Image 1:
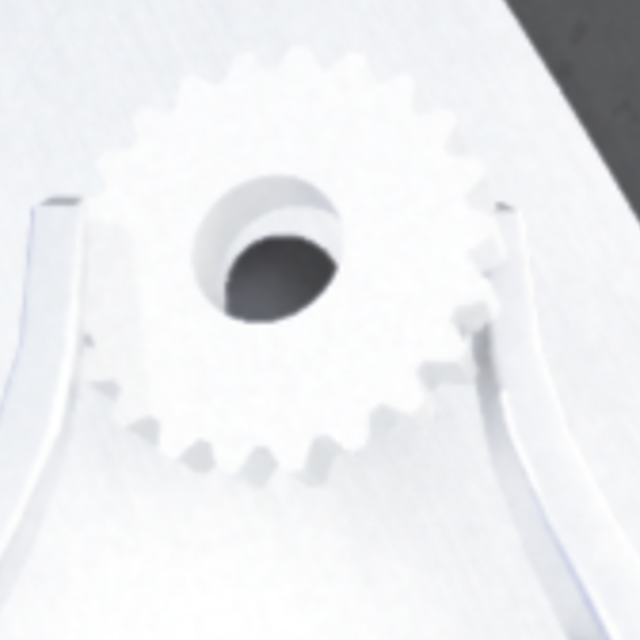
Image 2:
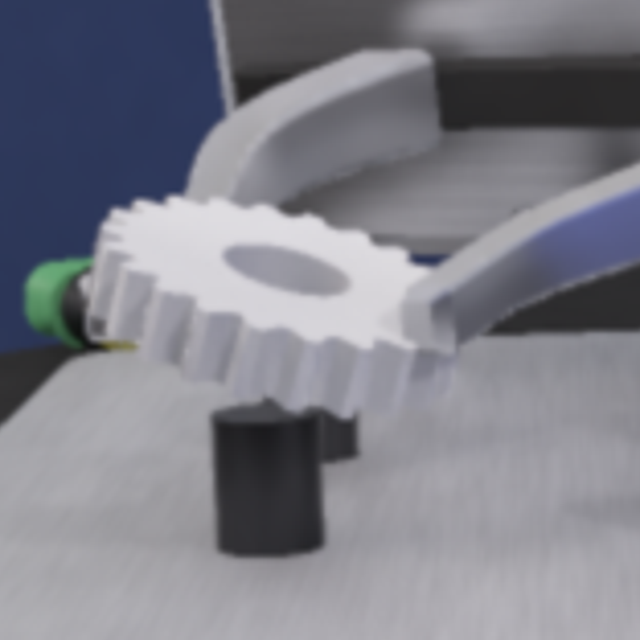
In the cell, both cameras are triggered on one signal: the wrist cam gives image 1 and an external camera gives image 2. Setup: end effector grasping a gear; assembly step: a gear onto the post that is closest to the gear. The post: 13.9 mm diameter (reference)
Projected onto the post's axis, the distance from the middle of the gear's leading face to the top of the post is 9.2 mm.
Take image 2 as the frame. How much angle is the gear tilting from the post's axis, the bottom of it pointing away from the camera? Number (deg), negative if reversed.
12
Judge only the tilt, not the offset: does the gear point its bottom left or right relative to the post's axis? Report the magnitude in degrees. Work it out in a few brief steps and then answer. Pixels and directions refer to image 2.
Bottom at (269,336)
10 mm back along its center line: (289,261)
If it were straight, that would be at (265,255)
The difference has a component of 23.2 px right
At about 8.17 px/mm, that's 23.2 / 8.17 = 2.8 mm
Its top leans asin(2.8 / 10) = 16° that way, so its bottom points left
Final answer: left, 16°
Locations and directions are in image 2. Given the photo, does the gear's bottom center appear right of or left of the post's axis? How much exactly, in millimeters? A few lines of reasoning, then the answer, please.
Bottom at (269,336), post at (265,412)
Gap along the axis ≈ 9.2 mm
Pushed straight on, it lands at (272,409)
Its miss has a component of 7.7 px right
Scale that way ≈ 8.04 px/mm
Offset = 7.7 / 8.04 = 1.0 mm
Final answer: right, 1.0 mm
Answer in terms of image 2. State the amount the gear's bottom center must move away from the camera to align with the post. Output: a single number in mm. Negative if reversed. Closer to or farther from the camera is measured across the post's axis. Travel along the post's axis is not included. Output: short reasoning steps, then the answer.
Image 2: bottom at (269,336), post at (265,412)
Image 1: bottom at (290,277), post at (285,289)
Let g be the gap along the axis, d the offset away from image 2's camera, and s the offset to the right in image 2
s ≈ 1.0 mm
In image 2 it looks 9.3 mm out along the axis: 0.98 g + 0.18 d = 9.3
In image 1 it looks 1.4 mm out along the axis: 0.33 g - 0.69 d - 0.65 s = 1.4
Solving: g = 9.2 mm, d = 1.4 mm
Final answer: -1.4
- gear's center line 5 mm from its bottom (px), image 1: (277,260)
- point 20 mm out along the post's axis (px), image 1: (298,224)
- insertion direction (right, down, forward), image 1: [0.02, 0.38, 0.92]
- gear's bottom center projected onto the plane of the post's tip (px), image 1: (285,303)
